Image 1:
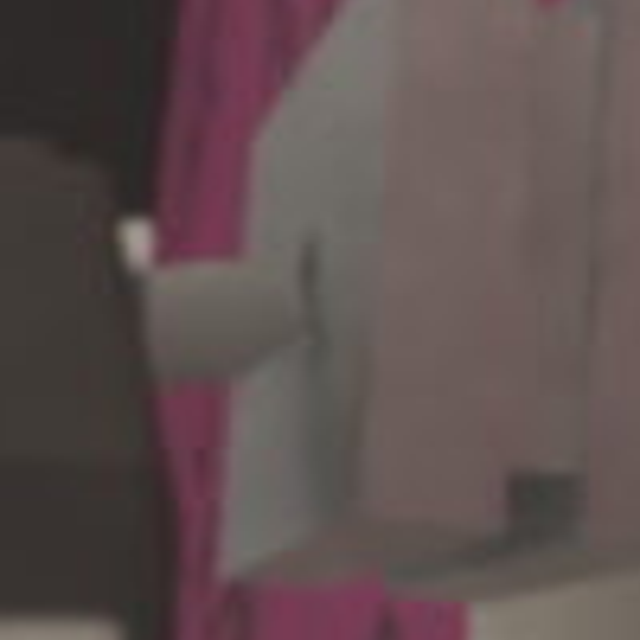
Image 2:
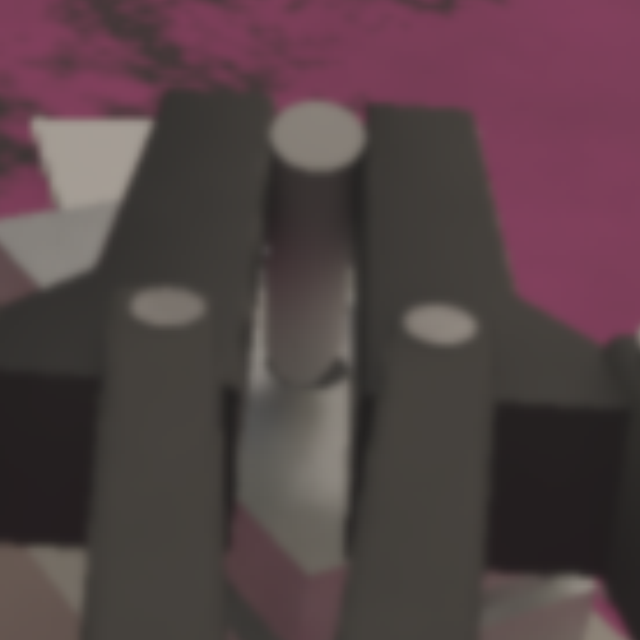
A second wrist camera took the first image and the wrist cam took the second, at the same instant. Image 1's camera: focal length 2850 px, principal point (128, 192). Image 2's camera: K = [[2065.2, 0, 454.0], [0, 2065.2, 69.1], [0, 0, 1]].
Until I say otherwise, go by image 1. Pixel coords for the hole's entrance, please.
(306, 290)
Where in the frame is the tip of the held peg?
(294, 310)
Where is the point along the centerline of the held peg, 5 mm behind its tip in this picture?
(220, 320)
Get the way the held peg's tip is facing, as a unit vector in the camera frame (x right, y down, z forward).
[0.92, -0.11, 0.37]
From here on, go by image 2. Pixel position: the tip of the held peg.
(300, 367)
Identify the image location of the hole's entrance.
(306, 365)
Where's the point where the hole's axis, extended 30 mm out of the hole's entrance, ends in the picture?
(355, 65)
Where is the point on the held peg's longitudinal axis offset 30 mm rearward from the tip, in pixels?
(317, 139)
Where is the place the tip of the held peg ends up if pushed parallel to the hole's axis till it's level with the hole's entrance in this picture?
(299, 376)
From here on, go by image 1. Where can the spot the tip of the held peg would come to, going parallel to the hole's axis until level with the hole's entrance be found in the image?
(307, 311)
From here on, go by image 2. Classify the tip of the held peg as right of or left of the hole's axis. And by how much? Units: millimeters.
0 mm
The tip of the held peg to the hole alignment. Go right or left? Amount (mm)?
0 mm
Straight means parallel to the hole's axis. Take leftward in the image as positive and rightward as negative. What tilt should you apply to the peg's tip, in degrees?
3.0°
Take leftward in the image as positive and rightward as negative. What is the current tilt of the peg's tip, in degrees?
-3.0°
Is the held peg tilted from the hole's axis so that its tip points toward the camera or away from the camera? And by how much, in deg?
Away, 21.3°
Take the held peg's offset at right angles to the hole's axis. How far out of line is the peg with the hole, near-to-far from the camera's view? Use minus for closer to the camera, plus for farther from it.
-2 mm
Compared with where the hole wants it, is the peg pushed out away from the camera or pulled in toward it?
Pulled in
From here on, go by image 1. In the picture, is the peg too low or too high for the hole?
It's too low in the picture.
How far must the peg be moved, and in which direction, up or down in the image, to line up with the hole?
1 mm up
